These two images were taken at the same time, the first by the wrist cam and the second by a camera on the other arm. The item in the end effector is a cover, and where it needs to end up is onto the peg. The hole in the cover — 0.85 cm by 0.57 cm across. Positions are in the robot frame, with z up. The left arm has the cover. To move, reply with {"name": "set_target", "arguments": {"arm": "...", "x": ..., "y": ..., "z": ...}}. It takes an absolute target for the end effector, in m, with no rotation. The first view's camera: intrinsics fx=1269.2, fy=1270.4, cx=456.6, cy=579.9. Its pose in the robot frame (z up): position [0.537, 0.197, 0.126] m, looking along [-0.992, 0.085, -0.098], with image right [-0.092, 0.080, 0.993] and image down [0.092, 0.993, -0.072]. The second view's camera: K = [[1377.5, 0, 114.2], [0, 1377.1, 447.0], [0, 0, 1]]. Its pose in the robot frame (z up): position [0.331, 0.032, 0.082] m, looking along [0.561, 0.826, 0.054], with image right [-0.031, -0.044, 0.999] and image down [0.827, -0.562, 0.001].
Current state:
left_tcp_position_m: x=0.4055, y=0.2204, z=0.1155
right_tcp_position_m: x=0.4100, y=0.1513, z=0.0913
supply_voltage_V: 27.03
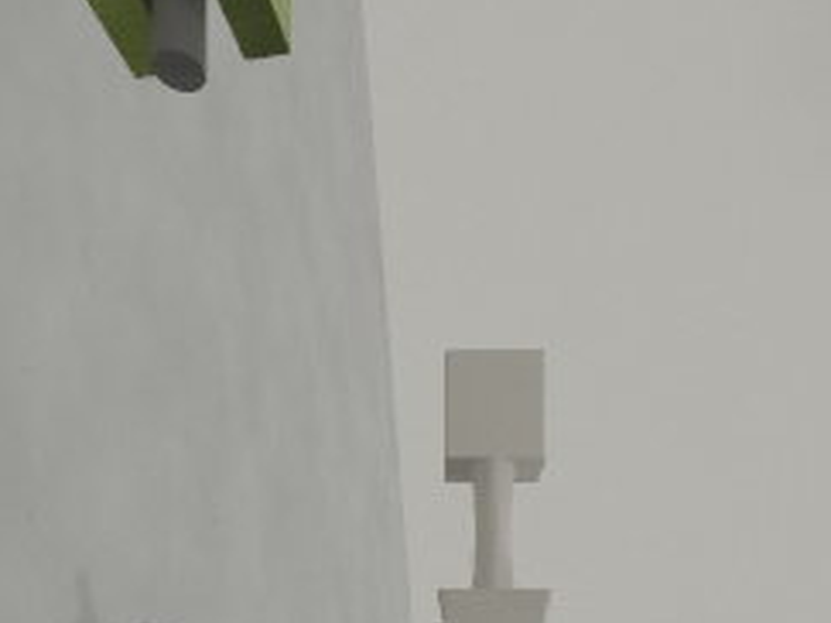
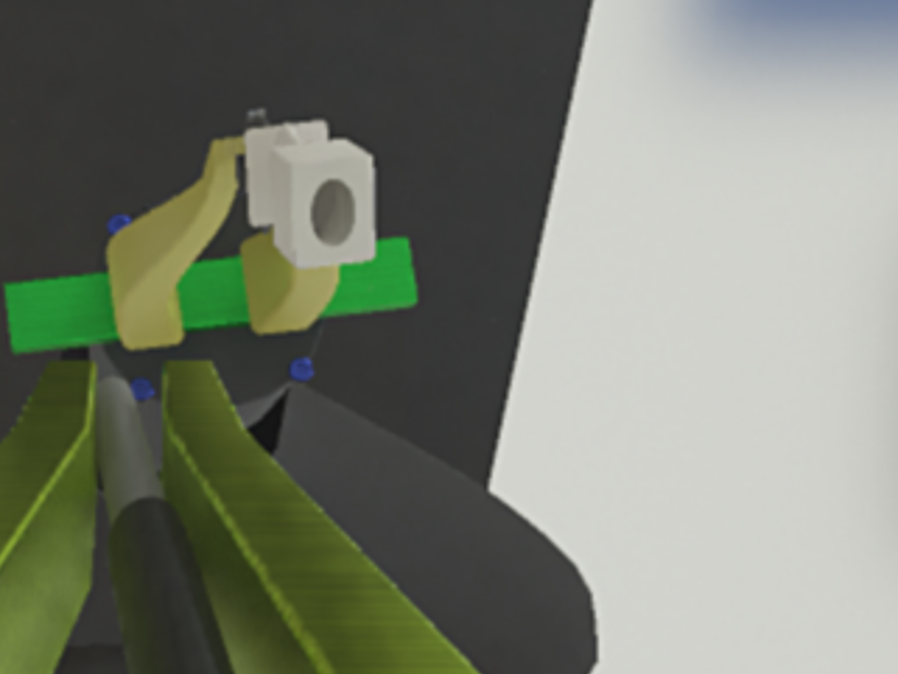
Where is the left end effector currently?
x=0.4055, y=0.2204, z=0.1155
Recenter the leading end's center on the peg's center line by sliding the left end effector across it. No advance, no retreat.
{"name": "set_target", "arguments": {"arm": "left", "x": 0.4213, "y": 0.2154, "z": 0.0864}}
